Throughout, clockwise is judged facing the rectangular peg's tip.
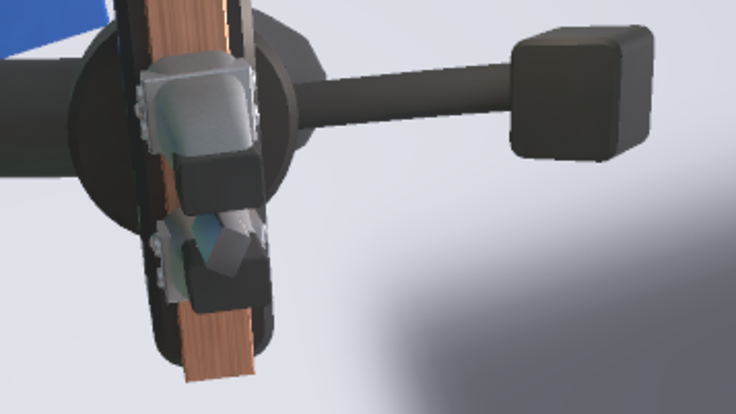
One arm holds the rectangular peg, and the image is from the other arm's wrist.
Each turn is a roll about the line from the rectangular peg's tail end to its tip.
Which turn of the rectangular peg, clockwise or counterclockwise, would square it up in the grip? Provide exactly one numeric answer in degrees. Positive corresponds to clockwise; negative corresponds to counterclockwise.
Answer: -29.1
